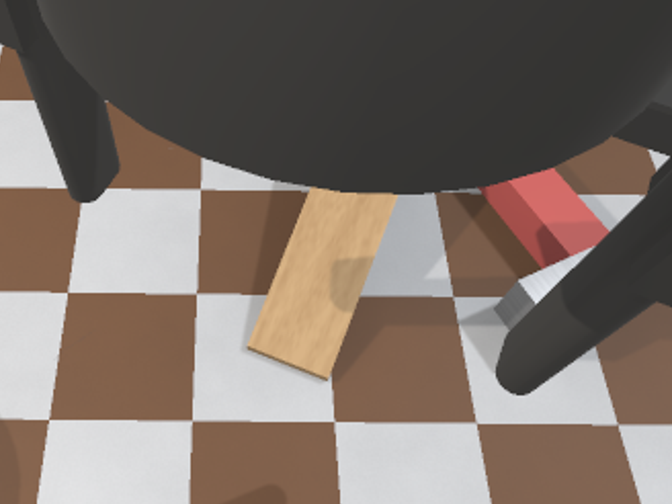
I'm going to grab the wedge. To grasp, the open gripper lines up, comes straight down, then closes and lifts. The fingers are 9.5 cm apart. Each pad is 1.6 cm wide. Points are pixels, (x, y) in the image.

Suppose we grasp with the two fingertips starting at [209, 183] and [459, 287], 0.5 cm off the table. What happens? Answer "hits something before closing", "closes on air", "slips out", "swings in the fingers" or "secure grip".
secure grip
